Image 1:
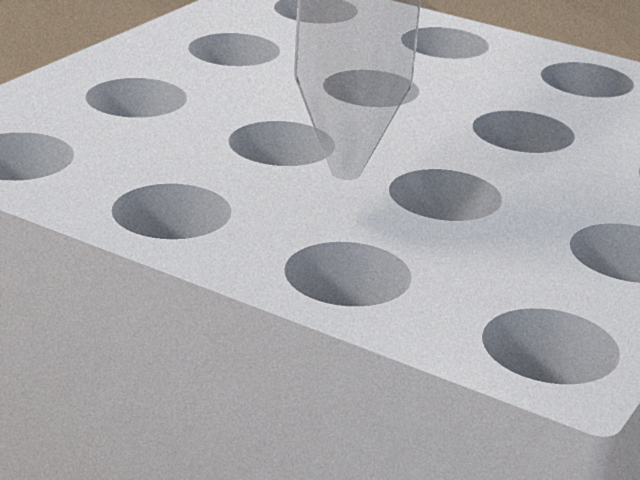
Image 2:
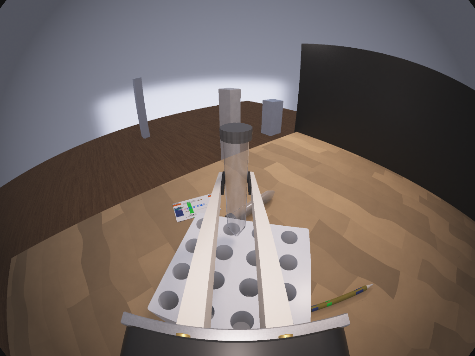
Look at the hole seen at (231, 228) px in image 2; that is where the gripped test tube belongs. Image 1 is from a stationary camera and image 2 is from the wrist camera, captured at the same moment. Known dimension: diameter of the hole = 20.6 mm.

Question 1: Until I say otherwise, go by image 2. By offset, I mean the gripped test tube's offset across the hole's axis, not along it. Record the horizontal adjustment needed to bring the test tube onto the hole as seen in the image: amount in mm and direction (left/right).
6 mm left
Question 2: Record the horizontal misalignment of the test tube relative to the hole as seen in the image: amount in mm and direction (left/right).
6 mm right
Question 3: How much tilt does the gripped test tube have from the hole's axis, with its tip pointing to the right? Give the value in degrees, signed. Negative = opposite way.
0
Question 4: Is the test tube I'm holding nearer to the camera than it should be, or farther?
It's nearer than it should be.
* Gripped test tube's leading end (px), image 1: (345, 173)
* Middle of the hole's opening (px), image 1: (348, 272)
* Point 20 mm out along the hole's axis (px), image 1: (357, 160)
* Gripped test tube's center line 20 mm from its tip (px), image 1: (354, 62)
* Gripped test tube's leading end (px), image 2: (236, 234)
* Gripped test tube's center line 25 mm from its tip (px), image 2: (236, 219)
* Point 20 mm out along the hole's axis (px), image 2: (231, 217)
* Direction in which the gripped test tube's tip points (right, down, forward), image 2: [0.00, 0.83, 0.55]
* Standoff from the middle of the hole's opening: 0.9 cm
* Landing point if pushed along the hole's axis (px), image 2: (236, 239)
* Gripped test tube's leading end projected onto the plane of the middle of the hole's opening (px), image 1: (342, 221)
